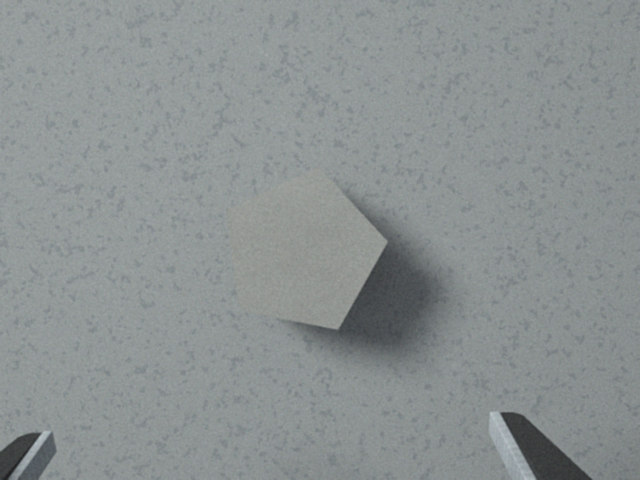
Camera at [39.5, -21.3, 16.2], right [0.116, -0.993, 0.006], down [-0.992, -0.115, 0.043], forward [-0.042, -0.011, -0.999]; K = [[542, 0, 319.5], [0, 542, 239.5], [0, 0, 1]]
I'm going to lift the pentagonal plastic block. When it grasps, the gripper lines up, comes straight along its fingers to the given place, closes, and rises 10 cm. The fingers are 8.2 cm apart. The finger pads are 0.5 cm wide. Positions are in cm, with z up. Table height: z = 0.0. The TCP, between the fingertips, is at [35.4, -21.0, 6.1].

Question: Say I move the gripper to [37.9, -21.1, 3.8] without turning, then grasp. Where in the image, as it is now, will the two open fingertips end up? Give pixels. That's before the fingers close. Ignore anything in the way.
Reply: [120, 293] and [478, 278]

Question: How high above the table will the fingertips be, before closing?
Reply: 3.8 cm

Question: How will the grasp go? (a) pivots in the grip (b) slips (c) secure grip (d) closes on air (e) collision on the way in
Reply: d
